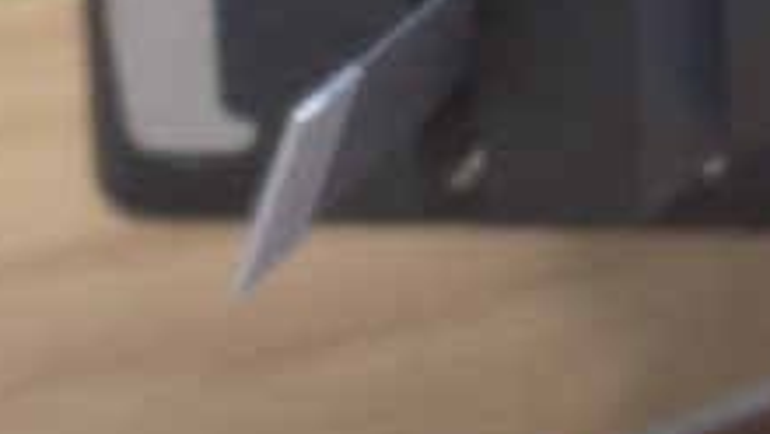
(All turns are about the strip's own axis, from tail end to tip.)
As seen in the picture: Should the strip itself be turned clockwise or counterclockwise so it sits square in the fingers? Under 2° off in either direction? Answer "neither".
counterclockwise
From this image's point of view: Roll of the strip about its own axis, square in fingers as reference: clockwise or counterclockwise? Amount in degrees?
clockwise, 23°
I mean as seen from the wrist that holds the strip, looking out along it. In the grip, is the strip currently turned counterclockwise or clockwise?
counterclockwise
